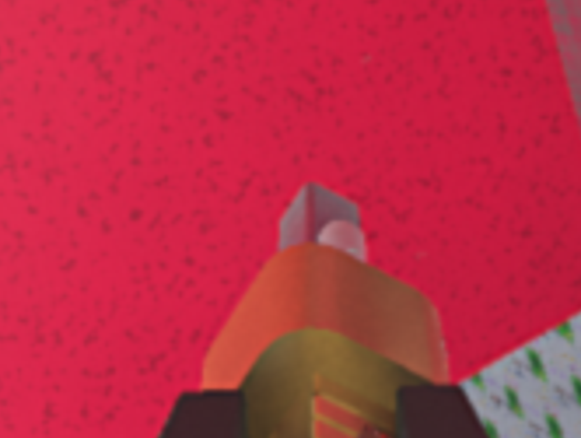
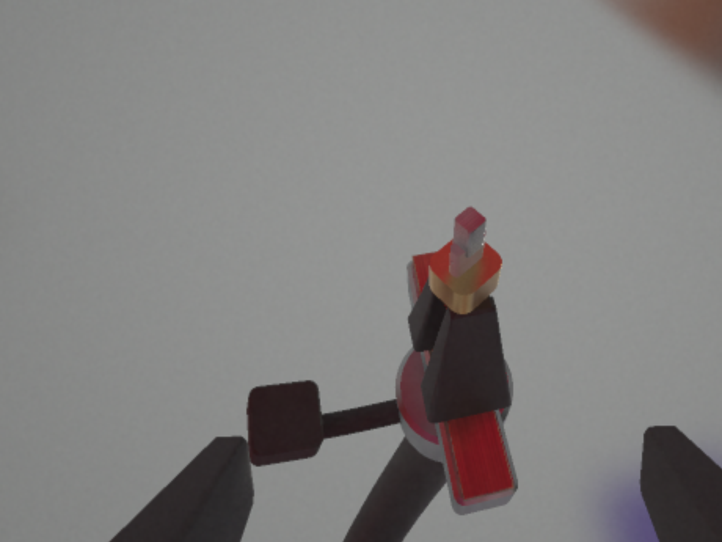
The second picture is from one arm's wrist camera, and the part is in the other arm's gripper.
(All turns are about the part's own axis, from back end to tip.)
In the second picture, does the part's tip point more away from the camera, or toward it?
toward

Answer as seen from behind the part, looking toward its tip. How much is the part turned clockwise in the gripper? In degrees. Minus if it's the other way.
31.8

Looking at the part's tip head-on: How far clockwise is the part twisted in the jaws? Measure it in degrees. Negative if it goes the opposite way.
-31.8

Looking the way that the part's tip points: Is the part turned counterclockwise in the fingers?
no
